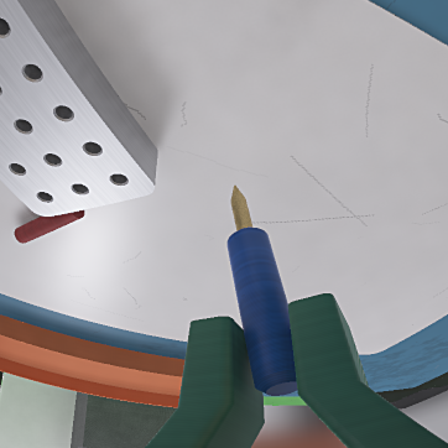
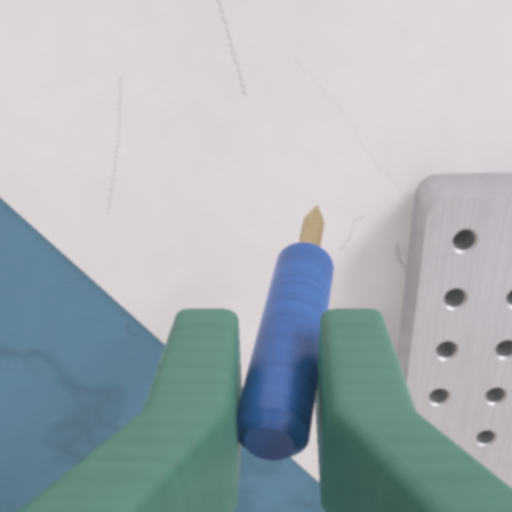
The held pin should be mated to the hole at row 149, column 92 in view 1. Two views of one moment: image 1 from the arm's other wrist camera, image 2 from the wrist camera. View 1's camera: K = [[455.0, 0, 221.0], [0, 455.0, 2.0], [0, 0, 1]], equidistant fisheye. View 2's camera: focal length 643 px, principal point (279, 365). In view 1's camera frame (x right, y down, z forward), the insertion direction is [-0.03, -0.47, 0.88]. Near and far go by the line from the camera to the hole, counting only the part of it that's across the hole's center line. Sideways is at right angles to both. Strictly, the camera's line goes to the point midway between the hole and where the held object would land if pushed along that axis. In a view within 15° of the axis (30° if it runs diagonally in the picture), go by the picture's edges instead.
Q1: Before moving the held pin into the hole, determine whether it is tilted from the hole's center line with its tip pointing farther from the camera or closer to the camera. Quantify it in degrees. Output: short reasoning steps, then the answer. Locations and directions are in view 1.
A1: If it were straight, the held pin would be seen about 52° from end-on
It's seen about 42° from end-on
Its rear end leans 52 - 42 = 10° closer to the camera, so its tip points farther from the camera
Answer: 10° farther
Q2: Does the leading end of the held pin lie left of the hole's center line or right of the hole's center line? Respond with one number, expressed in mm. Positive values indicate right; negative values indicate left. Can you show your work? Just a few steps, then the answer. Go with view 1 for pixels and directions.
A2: Tip at (234, 185), hole at (92, 149)
Gap along the axis ≈ 5.2 mm
Pushed straight in, it lands at (233, 173)
Its miss has a component of 144.0 px right
Scale that way ≈ 3.26 px/mm
Offset = 144.0 / 3.26 = 44.2 mm
Answer: 44.2
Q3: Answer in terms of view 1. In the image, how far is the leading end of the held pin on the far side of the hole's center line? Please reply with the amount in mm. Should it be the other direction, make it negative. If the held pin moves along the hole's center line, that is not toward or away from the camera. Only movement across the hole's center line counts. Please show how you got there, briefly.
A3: View 1: tip at (234, 185), hole at (92, 149)
View 2: tip at (317, 206), hole at (455, 299)
Let g be the gap along the axis, d the offset away from view 1's camera, and s the offset to the right in view 1
s ≈ 44.2 mm
In view 1 it looks 1.4 mm out along the axis: 0.75 g + 0.65 d - 0.14 s = 1.4
In view 2 it looks -30.9 mm out along the axis: 0.55 g - 0.44 d - 0.71 s = -30.9
Solving: g = 5.3 mm, d = 5.5 mm
Answer: 5.5
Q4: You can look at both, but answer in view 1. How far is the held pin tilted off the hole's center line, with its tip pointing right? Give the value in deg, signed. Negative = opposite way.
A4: -4
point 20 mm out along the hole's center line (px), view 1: (80, 200)
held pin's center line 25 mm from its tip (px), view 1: (248, 245)
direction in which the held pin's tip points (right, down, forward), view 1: [-0.12, -0.31, 0.94]
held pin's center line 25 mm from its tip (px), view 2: (303, 271)
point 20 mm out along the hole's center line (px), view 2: (475, 343)
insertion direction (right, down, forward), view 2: [0.00, -0.59, 0.81]
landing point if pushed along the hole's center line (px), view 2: (315, 197)
